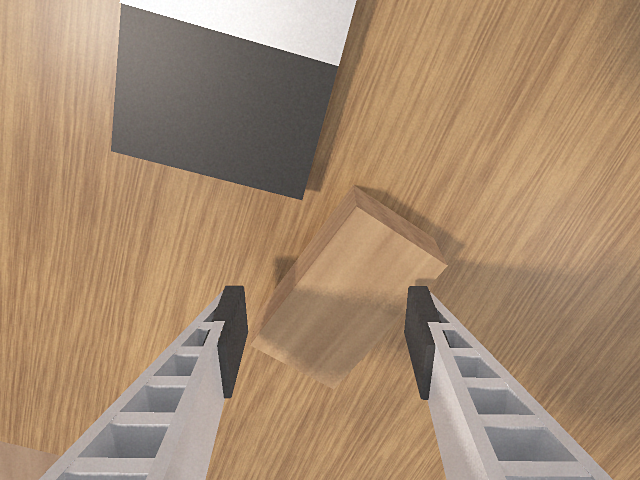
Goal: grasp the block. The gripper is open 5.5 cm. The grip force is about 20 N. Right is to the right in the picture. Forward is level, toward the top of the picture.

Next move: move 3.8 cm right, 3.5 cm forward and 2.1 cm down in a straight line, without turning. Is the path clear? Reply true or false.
false
